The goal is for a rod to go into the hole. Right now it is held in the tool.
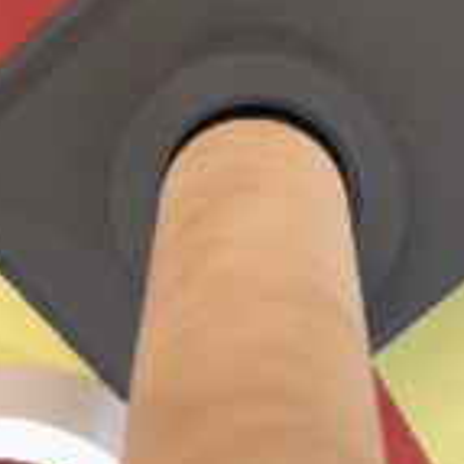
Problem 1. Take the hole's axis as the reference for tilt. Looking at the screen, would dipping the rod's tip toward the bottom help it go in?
Yes
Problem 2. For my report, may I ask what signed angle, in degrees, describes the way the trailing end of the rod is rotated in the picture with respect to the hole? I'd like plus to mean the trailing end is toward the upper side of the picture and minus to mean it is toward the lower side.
-3°
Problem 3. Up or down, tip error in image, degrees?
Up 3°
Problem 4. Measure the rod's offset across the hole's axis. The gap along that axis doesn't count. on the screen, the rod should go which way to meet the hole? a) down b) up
a
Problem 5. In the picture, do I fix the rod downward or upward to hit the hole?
Fix it downward in the picture.
